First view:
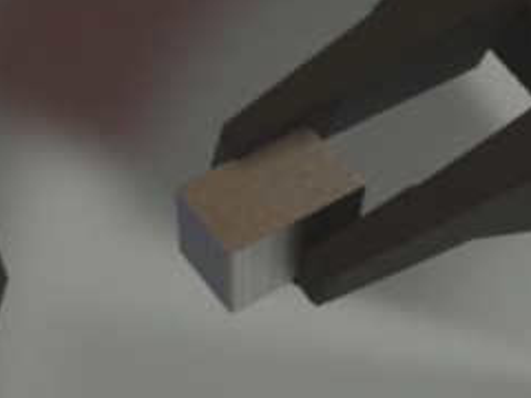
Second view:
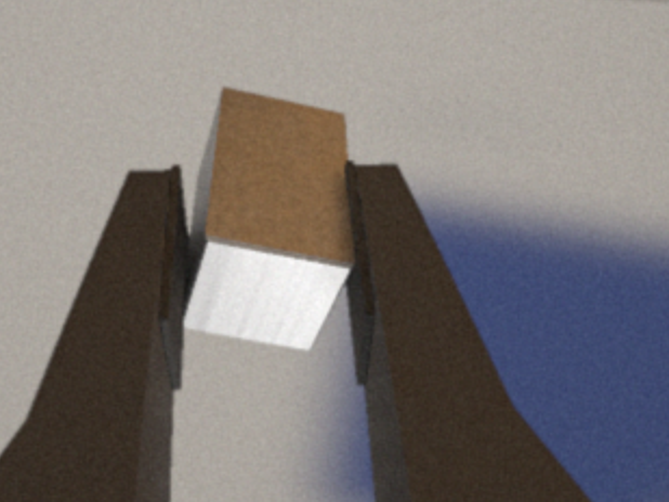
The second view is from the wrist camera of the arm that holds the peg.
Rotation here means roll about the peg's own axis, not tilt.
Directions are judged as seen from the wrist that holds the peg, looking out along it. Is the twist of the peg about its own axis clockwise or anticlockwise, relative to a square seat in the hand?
clockwise
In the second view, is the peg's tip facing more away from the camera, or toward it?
away
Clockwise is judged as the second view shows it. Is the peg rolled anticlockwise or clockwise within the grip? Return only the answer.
clockwise
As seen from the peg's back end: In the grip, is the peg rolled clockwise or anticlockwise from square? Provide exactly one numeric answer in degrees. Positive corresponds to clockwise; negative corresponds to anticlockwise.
15
